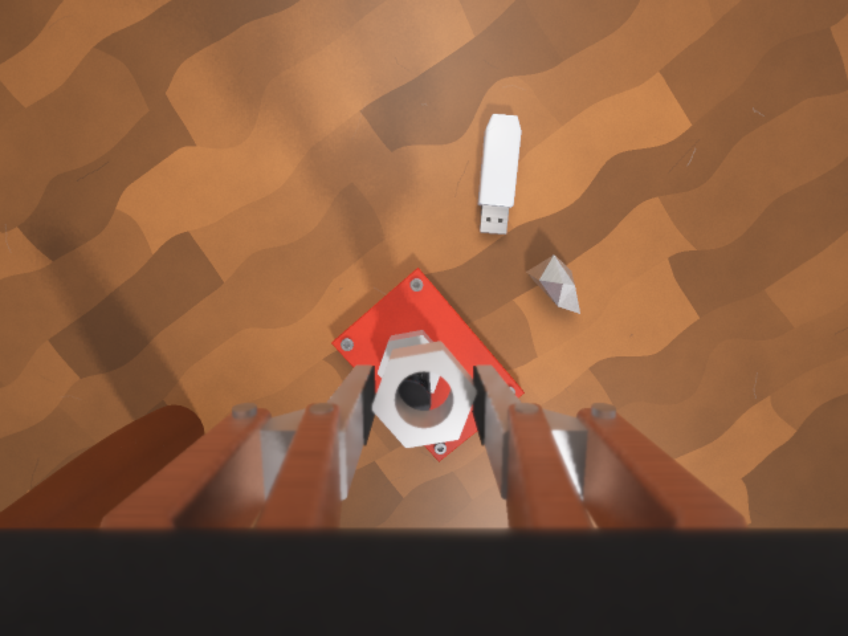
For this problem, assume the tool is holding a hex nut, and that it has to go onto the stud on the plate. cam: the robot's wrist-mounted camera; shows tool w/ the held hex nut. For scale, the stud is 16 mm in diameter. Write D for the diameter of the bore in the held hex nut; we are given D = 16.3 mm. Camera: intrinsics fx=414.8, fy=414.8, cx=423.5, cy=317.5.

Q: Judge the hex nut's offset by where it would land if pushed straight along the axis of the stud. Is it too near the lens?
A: Yes
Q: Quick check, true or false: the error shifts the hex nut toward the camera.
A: True
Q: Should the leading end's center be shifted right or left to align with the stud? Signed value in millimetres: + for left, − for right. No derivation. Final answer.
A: +5.0
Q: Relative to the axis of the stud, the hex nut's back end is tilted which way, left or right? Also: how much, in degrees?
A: 0°
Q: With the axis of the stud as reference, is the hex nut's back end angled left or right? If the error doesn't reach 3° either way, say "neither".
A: neither
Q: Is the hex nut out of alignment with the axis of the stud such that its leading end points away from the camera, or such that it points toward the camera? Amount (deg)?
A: 0°
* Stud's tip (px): (406, 403)
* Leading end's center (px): (424, 385)
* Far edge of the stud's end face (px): (405, 425)
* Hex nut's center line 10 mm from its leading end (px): (424, 395)
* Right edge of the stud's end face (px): (429, 404)
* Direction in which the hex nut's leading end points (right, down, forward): [0.00, -0.14, 0.99]
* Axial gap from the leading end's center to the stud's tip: 4.5 mm
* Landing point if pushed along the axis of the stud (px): (424, 381)
